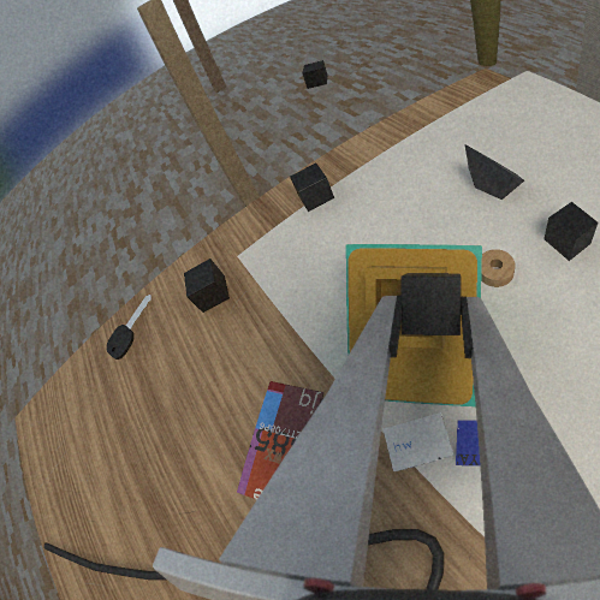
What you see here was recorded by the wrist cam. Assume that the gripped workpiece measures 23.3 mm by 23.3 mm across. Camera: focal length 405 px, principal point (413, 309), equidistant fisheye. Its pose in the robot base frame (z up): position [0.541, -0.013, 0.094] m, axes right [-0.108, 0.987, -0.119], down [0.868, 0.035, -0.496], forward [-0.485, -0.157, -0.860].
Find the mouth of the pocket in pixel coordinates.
(403, 308)
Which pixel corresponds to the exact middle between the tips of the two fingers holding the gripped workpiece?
(431, 301)
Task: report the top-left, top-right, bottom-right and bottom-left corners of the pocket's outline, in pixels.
(375, 278), (433, 280), (432, 337), (376, 334)
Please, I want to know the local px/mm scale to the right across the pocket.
2.1
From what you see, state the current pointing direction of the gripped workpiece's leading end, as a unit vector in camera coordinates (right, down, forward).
[0.09, -0.14, 0.99]
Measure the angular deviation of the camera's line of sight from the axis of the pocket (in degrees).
14°
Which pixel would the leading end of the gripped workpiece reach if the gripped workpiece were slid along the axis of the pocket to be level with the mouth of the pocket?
(434, 297)
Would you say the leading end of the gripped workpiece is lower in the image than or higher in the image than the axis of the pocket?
Higher
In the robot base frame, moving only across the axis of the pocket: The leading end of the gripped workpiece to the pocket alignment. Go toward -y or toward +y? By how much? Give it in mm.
-y, 14.3 mm
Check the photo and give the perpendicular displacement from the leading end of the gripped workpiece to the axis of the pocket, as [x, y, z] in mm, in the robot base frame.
[4.2, -14.3, -3.4]
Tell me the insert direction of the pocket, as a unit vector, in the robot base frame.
[-0.63, 0.00, -0.77]
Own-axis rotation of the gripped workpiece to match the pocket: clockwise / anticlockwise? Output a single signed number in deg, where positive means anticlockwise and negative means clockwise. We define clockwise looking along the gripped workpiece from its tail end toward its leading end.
-1
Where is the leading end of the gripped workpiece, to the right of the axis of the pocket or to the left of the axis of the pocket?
Right
